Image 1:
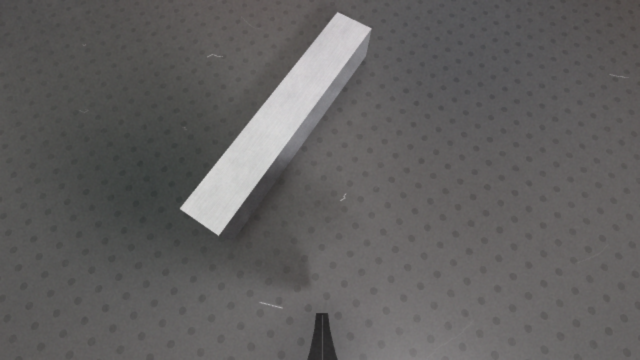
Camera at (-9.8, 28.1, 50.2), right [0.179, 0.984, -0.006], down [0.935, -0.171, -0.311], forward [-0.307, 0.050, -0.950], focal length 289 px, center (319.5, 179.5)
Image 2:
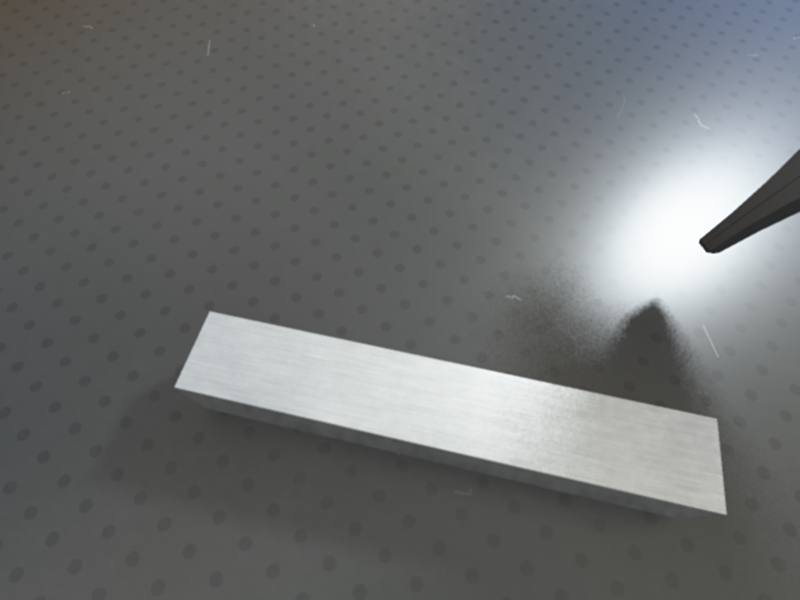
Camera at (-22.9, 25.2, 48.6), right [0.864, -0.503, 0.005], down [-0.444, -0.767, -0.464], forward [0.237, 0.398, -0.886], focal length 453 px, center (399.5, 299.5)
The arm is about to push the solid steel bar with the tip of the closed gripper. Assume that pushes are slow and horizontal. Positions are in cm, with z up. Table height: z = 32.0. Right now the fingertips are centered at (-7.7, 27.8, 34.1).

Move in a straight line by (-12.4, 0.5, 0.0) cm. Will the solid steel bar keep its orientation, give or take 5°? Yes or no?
Yes
